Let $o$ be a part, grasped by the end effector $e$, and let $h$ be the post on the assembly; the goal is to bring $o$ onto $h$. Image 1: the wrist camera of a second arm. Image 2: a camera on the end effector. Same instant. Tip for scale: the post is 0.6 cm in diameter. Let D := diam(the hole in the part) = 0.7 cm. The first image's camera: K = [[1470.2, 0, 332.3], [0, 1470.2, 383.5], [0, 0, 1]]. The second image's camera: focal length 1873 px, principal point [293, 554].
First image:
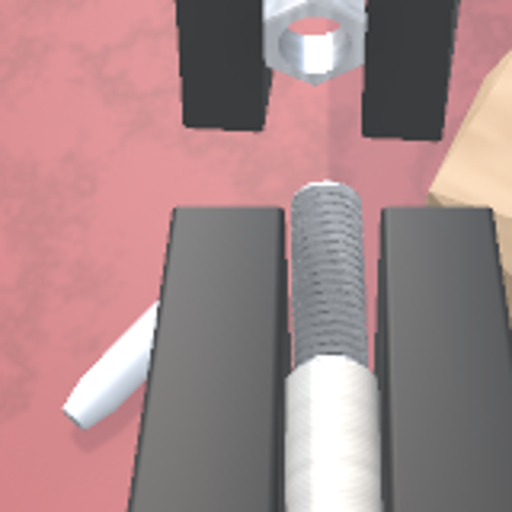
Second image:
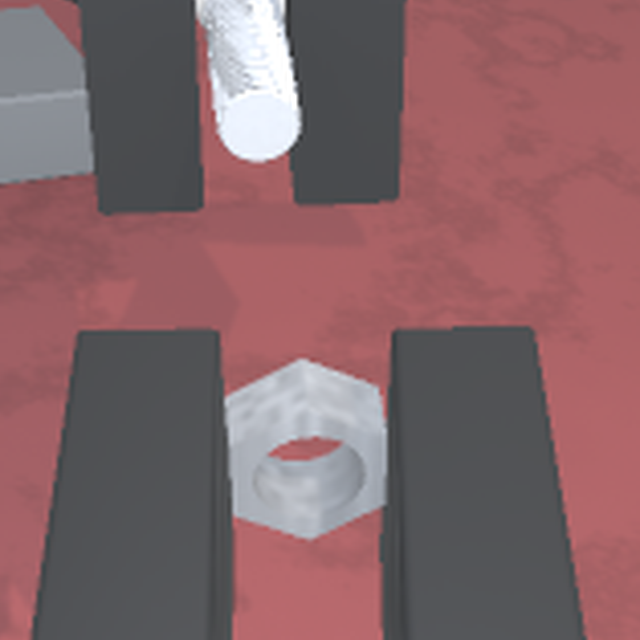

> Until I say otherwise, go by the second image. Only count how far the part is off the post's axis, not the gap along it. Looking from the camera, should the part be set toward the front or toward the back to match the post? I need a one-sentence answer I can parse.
It should be set toward the front.
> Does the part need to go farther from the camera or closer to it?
Closer to the camera, by 6.4 mm.
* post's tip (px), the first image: [326, 202]
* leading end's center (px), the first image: [314, 45]
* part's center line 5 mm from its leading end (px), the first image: [313, 9]
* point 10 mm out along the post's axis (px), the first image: [323, 112]
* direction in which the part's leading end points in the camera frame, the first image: [0.03, 0.82, -0.57]
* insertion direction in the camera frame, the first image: [0.02, 0.85, -0.53]
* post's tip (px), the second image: [259, 127]
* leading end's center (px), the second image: [301, 421]
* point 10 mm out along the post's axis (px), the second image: [271, 208]
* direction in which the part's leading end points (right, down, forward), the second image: [-0.09, -0.73, 0.68]
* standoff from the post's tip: 24.4 mm
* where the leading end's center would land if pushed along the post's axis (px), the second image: [269, 203]
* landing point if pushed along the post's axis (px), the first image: [320, 250]
